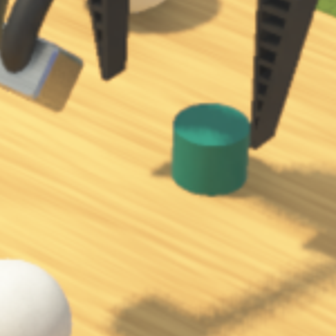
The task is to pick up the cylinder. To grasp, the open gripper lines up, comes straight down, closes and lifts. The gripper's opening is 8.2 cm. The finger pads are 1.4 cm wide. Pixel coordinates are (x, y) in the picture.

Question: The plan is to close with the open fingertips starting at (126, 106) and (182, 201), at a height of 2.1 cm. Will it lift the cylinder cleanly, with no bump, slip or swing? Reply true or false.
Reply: false
